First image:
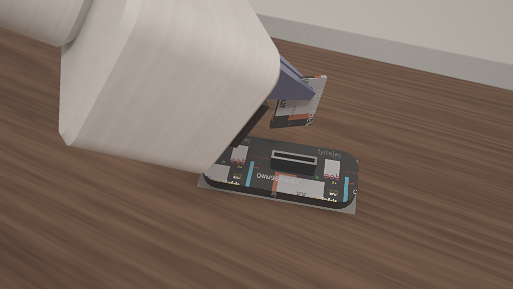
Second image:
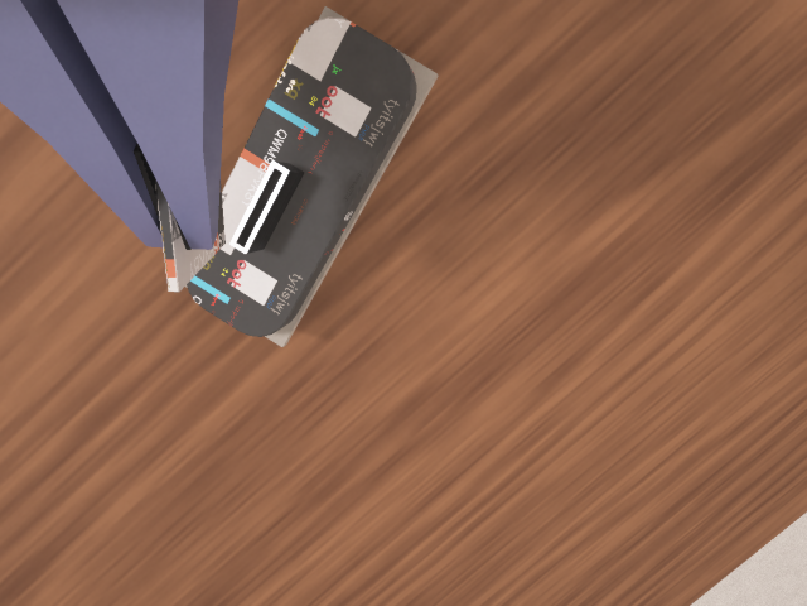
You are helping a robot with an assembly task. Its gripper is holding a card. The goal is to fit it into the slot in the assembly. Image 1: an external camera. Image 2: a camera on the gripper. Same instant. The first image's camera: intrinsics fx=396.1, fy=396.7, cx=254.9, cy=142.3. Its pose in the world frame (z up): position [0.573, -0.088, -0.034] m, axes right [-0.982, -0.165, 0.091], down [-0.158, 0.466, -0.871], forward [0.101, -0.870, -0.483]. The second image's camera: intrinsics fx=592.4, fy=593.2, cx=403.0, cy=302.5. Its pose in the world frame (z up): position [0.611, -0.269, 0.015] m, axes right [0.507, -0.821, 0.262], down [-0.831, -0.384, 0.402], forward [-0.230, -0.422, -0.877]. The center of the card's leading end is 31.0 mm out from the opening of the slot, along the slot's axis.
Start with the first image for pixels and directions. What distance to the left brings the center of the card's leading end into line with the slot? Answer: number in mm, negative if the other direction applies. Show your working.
Leading end at (290, 125), slot at (294, 157)
Gap along the axis ≈ 31.0 mm
Pushed straight in, it lands at (286, 156)
Its miss has a component of 8.0 px to the left
Scale that way ≈ 1.65 px/mm
Offset = 8.0 / 1.65 = 4.8 mm
Final answer: -4.8
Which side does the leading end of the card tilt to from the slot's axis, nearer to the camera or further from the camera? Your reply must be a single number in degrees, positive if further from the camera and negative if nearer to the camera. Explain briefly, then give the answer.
If it were straight, the card would be seen about 37° from end-on
It's seen about 50° from end-on
Its back end leans 50 - 37 = 13° further from the camera, so its leading end points nearer to the camera
Final answer: -13
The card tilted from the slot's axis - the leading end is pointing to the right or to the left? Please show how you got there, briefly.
Leading end at (290, 125)
30 mm back along its center line: (303, 80)
If it were straight, that would be at (295, 88)
The difference has a component of 7.3 px to the right
At about 2.07 px/mm, that's 7.3 / 2.07 = 3.5 mm
Its back end leans asin(3.5 / 30) = 7° that way, so its leading end points to the left
Final answer: left
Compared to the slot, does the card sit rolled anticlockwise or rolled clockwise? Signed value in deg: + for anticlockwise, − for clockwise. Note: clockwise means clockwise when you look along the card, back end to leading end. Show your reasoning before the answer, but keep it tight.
Across its leading end, its midline runs from (269, 127) to (310, 123)
Matched to the slot, that would run from (268, 120) to (311, 130)
So it's rolled about 27° anticlockwise
Final answer: 27
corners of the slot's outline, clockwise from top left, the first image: (274, 152), (314, 158), (314, 162), (273, 156)
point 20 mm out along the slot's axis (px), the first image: (297, 138)
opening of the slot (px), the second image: (258, 208)
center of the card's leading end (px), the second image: (217, 193)
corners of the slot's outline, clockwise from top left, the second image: (274, 167), (283, 172), (244, 247), (235, 242)
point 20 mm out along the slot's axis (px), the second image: (228, 210)
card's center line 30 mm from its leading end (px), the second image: (170, 228)
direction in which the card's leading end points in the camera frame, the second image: [0.00, -0.39, 0.92]
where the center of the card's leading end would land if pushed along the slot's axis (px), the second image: (266, 193)
